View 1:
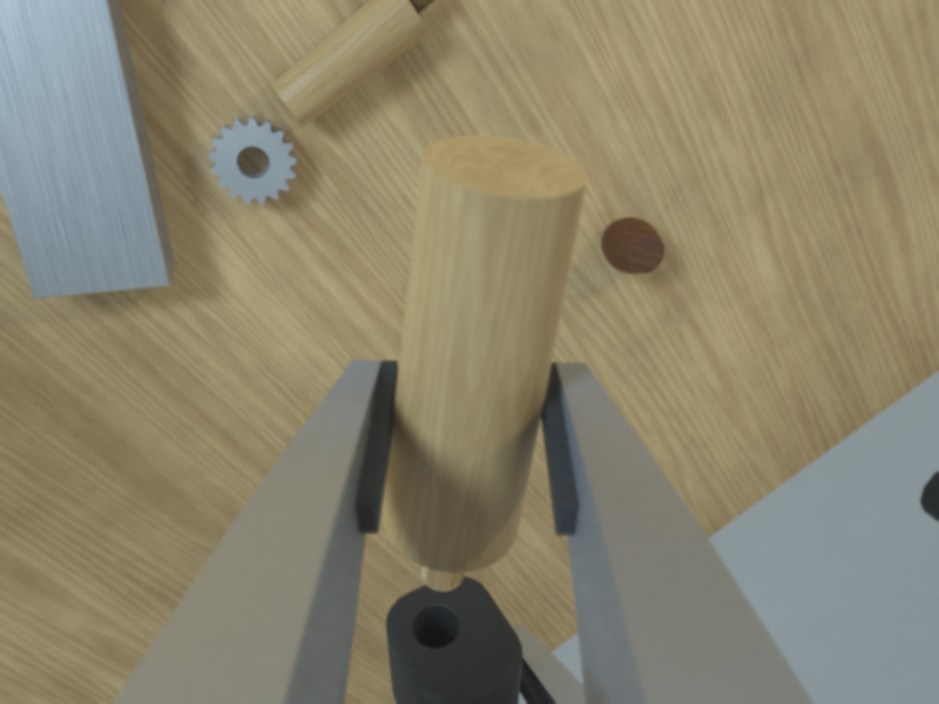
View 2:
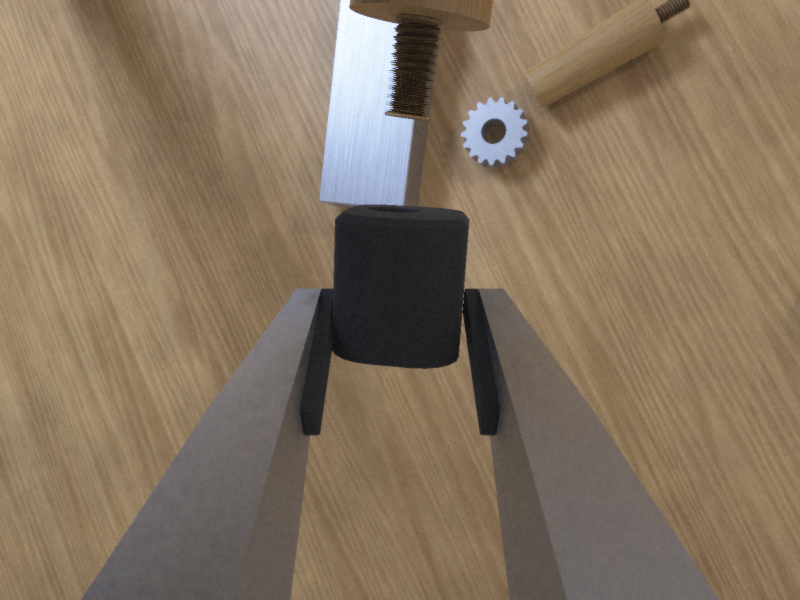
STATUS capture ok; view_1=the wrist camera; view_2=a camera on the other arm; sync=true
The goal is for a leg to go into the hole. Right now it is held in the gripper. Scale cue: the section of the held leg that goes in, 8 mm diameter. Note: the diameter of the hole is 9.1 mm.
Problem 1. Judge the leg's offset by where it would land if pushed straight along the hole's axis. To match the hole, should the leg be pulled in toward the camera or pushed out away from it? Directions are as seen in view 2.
Pushed out
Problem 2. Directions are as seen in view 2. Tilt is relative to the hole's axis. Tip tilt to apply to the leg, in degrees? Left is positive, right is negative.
-5°
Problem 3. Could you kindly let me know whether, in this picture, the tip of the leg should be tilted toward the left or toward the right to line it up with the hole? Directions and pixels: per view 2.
The tip should be tilted toward the right.
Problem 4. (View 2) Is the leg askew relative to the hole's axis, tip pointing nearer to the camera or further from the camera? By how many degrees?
Further, 4°
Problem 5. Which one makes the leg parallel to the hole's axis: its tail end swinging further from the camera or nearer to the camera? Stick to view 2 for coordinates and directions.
Further
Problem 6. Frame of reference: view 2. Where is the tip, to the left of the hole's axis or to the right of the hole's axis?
Right
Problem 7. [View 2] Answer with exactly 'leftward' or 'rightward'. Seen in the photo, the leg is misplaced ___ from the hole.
rightward
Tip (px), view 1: (442, 573)
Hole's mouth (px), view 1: (436, 625)
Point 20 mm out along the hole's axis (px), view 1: (433, 557)
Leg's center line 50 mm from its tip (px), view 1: (477, 347)
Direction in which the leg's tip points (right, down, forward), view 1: [-0.12, 0.81, 0.58]
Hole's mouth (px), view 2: (395, 209)
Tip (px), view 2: (406, 118)
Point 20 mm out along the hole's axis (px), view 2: (400, 90)
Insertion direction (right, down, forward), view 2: [-0.05, 0.97, 0.24]
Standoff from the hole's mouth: 15.5 mm
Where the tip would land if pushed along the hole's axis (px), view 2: (401, 210)
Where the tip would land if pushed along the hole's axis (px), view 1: (443, 625)
